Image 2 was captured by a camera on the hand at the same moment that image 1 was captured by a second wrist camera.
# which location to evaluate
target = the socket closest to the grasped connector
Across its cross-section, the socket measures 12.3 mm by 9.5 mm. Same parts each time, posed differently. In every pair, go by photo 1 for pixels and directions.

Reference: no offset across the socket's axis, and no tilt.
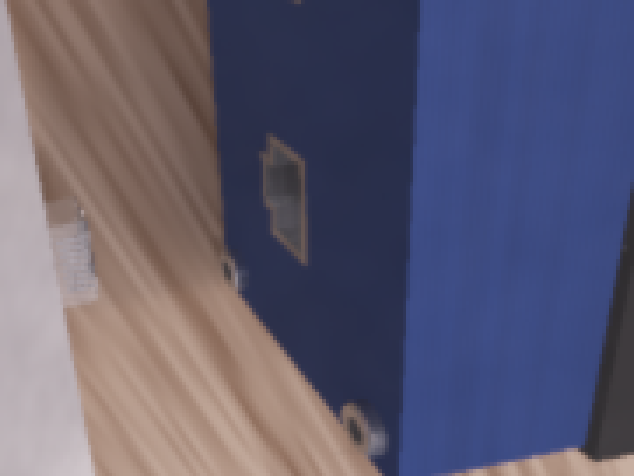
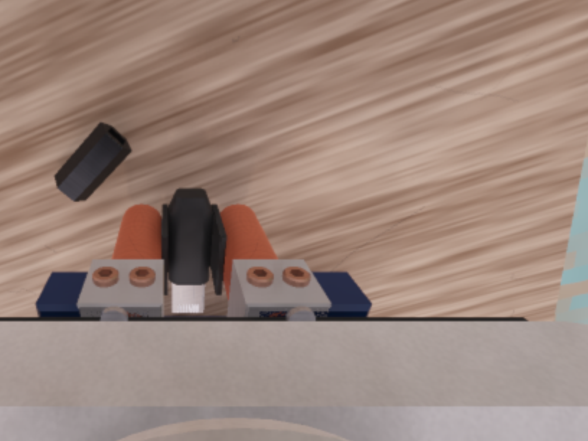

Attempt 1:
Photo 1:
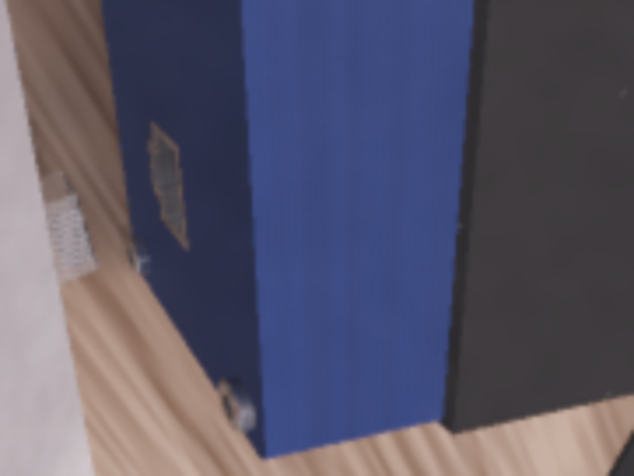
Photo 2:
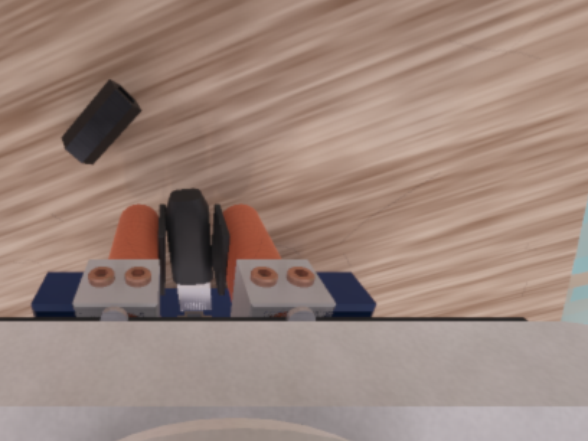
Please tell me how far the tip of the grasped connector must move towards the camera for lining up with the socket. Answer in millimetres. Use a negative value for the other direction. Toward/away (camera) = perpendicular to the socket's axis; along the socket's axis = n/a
-2.2
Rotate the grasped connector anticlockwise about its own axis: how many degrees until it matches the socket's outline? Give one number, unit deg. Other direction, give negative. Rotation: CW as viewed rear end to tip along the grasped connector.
4
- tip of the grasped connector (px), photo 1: (79, 218)
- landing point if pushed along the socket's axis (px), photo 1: (176, 194)

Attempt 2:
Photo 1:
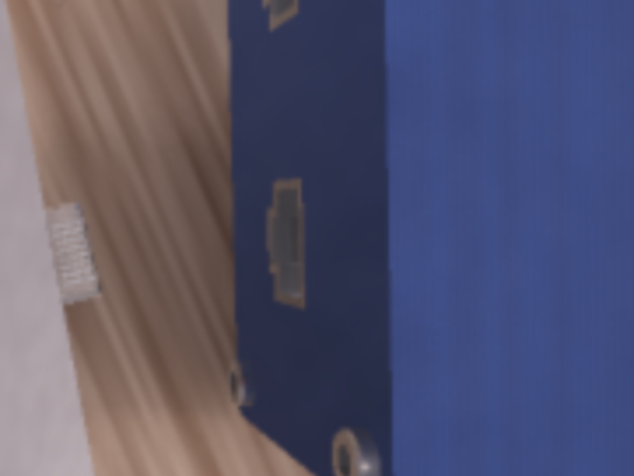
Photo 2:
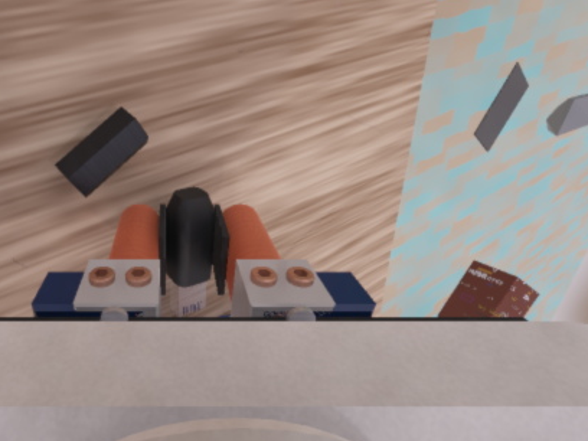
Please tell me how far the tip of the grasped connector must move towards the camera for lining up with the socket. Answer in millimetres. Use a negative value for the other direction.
4.7
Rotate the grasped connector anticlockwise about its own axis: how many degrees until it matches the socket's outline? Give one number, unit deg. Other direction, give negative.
0
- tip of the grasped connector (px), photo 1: (86, 247)
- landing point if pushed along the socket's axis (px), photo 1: (274, 240)

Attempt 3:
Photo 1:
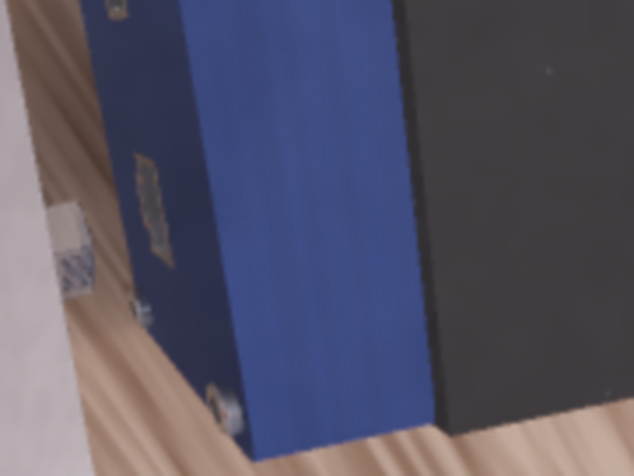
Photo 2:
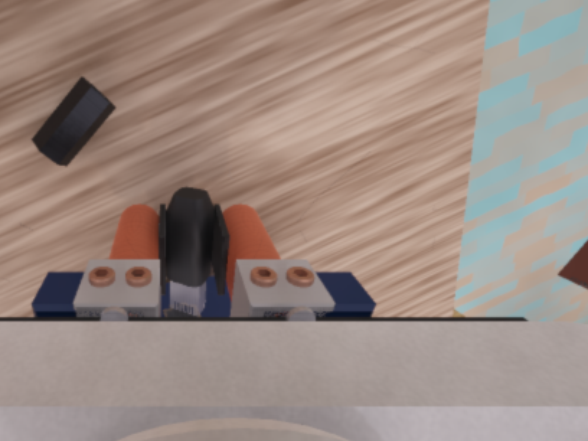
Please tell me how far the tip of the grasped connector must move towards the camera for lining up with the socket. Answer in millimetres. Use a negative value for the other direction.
-7.7
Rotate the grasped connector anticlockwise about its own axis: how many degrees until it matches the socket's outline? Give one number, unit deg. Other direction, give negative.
40
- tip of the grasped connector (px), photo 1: (86, 247)
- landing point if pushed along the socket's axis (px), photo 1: (173, 226)

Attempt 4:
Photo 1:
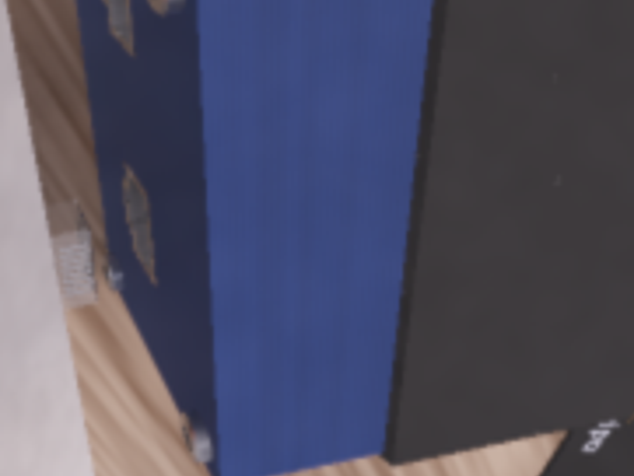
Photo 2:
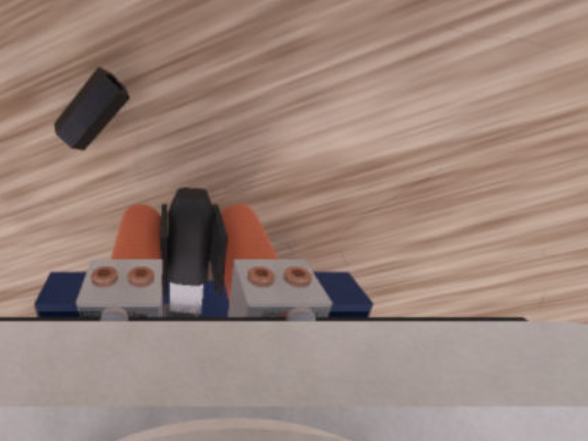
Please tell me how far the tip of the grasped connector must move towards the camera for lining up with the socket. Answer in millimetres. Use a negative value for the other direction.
-6.4
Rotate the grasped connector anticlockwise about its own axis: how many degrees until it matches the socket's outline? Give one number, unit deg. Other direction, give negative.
2
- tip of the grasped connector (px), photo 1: (87, 251)
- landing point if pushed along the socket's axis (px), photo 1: (154, 234)
